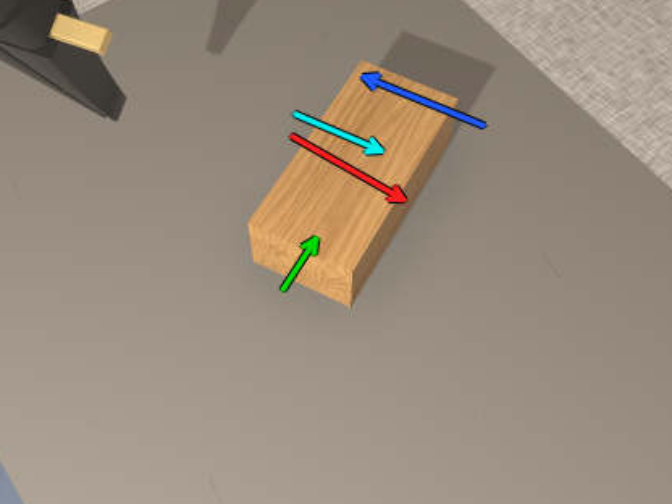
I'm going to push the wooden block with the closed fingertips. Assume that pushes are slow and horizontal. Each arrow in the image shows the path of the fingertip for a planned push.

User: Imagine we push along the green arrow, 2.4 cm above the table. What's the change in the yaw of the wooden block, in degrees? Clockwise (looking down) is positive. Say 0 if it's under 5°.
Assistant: 0
